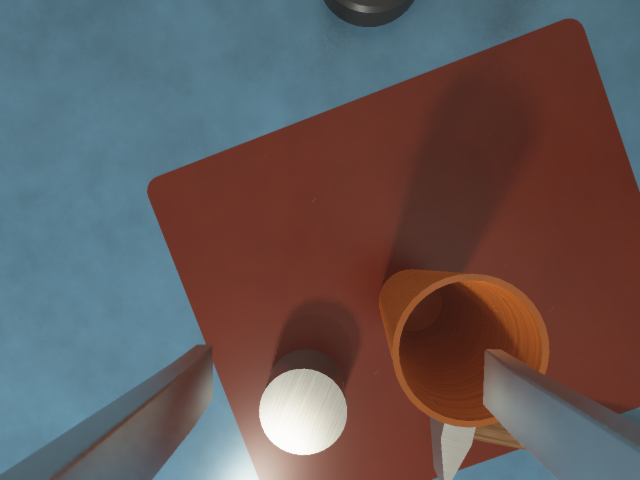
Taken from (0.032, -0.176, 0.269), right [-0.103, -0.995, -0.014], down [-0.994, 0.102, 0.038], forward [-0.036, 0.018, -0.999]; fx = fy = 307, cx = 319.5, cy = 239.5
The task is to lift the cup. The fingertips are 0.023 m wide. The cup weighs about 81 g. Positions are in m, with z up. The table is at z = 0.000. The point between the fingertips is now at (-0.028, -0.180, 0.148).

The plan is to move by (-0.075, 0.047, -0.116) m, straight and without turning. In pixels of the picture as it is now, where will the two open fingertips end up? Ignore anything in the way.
(218, 401) and (355, 404)

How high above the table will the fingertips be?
0.032 m

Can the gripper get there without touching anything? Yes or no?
No
